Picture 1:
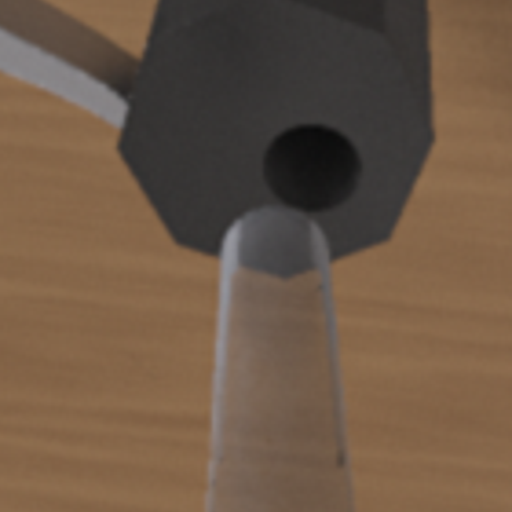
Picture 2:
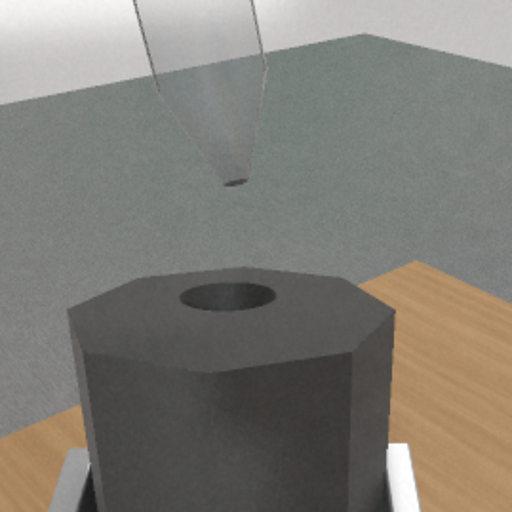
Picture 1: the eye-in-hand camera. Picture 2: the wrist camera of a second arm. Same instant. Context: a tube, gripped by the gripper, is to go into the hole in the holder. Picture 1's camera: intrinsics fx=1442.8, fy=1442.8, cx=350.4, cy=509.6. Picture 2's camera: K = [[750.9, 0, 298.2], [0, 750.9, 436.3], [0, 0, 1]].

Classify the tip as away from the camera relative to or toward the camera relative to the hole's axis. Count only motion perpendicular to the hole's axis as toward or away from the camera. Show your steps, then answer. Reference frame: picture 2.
Picture 2: tip at (236, 182), hole at (228, 295)
Picture 1: tip at (274, 223), hole at (312, 168)
Let g be the gap along the axis, d the offset away from picture 2's camera, and s the offset to the right in picture 2
s ≈ 2.0 mm
In picture 2 it looks 15.6 mm out along the axis: 0.96 g + 0.29 d = 15.6
In picture 1 it looks -4.8 mm across the axis (right is positive): 0.85 d - 0.53 s = -4.8
Solving: g = 17.6 mm, d = -4.4 mm
=> Toward

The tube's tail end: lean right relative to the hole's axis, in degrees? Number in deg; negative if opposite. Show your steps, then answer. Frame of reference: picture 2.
Tip at (236, 182)
20 mm back along its center line: (199, 24)
If it were straight, that would be at (229, 21)
The difference has a component of 30.7 px left
At about 7.83 px/mm, that's 30.7 / 7.83 = 3.9 mm
Its tail end leans asin(3.9 / 20) = 11° that way, so its tip points right
=> -11

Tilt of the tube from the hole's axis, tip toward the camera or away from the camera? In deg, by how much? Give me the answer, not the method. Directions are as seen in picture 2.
Away, 3°
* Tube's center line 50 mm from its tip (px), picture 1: (278, 377)
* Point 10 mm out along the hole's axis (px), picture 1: (309, 202)
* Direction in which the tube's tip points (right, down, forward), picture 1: [-0.05, -0.53, 0.85]
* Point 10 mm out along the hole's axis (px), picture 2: (225, 231)
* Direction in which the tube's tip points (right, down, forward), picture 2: [0.19, 0.83, 0.52]
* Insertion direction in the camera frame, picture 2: [0.00, 0.89, 0.46]
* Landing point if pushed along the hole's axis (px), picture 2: (241, 304)
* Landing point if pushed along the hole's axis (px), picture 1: (281, 162)

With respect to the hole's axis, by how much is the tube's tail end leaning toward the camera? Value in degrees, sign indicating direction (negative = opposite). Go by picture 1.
11
